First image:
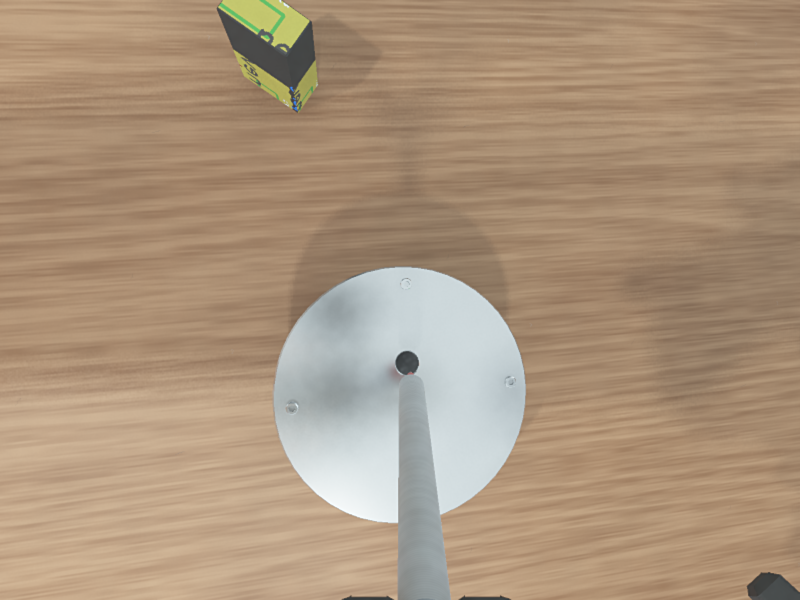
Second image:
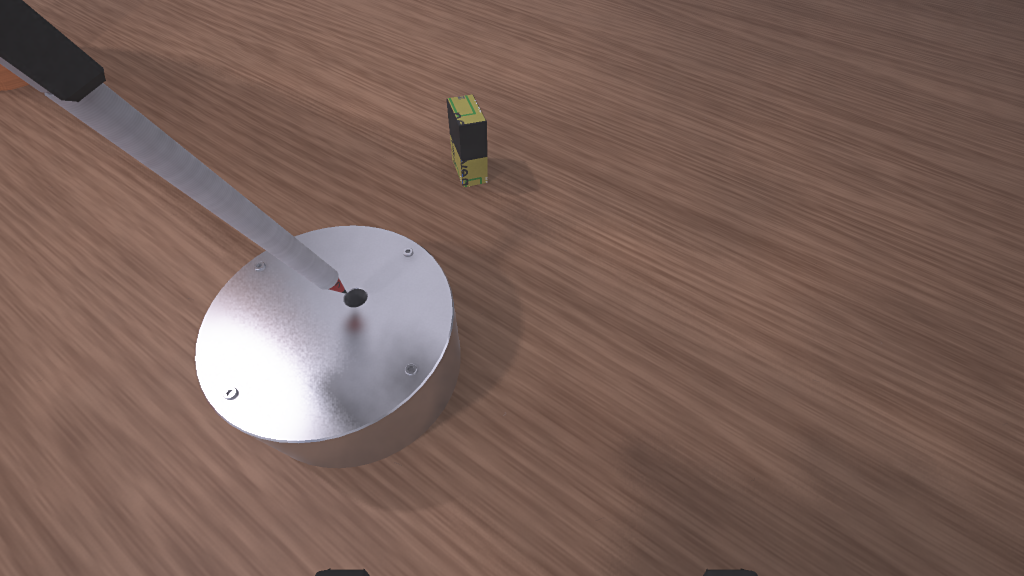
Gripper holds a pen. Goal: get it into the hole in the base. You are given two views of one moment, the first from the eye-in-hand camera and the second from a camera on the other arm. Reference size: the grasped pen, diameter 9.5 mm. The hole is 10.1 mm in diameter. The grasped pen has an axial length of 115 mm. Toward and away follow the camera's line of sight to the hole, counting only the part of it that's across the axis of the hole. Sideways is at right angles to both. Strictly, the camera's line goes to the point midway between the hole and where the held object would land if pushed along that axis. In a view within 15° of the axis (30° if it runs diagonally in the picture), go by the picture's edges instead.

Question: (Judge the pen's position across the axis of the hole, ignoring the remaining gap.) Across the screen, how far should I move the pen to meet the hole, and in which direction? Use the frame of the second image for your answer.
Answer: 3 mm to the right
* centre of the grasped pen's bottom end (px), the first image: (410, 372)
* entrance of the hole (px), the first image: (407, 363)
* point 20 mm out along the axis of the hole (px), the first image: (415, 370)
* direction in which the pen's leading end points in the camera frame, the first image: [0.00, -0.24, 0.97]
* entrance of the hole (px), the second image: (355, 297)
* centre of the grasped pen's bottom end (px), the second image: (345, 292)
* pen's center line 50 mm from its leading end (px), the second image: (257, 225)
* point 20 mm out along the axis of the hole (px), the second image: (342, 271)
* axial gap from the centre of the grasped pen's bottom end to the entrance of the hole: 7 mm
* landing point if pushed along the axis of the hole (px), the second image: (350, 301)
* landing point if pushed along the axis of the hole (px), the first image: (407, 370)
